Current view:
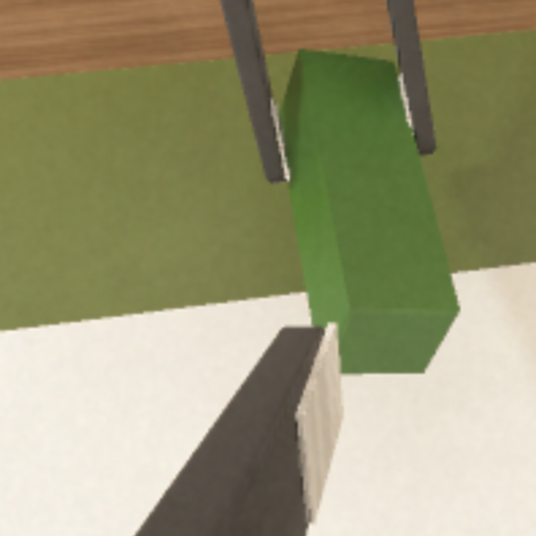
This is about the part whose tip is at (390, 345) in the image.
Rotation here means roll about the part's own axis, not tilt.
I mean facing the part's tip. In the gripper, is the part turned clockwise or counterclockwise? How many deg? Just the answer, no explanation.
clockwise, 24°

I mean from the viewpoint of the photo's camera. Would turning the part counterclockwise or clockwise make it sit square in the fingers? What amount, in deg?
counterclockwise, 24°

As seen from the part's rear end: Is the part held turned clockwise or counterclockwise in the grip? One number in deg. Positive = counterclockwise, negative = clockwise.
24

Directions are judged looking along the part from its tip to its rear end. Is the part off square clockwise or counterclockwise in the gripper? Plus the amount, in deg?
clockwise, 24°
